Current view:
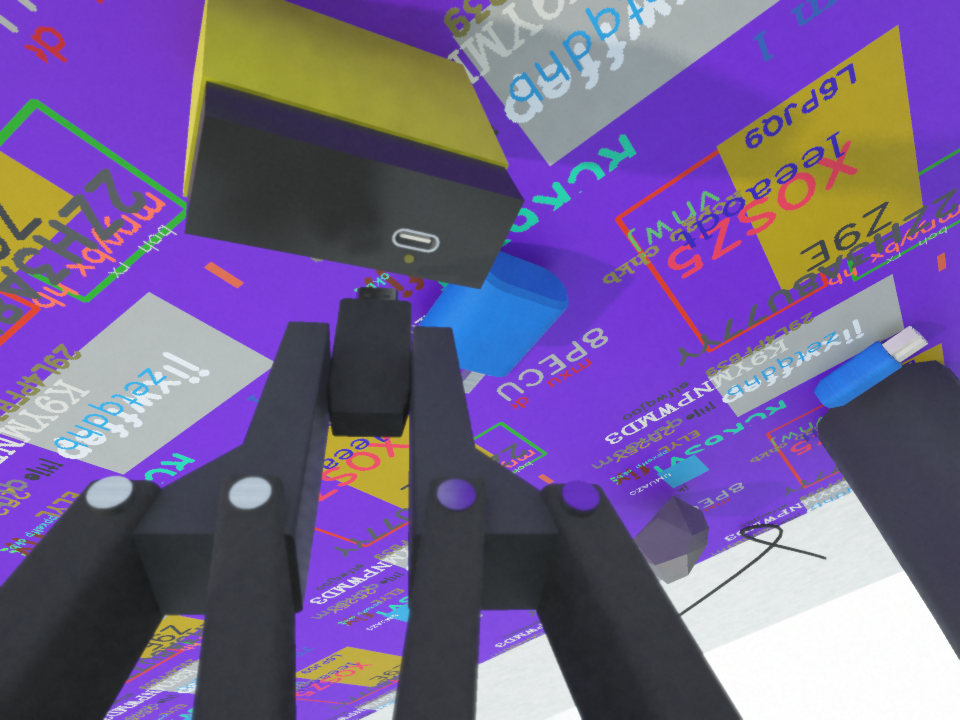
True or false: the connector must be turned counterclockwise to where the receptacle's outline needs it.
False

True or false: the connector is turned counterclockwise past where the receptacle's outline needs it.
True

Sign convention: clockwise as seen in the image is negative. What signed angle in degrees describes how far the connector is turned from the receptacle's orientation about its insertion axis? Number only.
17

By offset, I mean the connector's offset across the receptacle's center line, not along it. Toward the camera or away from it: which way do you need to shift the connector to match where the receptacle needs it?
Toward

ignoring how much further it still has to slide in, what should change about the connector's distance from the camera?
make it closer

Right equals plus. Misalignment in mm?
-10.5 mm

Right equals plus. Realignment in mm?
10.5 mm

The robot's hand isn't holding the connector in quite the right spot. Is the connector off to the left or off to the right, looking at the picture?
It's off to the left.

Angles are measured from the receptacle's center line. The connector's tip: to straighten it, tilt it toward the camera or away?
Toward, by 7°.

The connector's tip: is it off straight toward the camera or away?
Away, by 7°.

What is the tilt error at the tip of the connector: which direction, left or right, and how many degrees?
Right, 10°

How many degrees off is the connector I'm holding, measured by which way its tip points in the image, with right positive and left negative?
10°
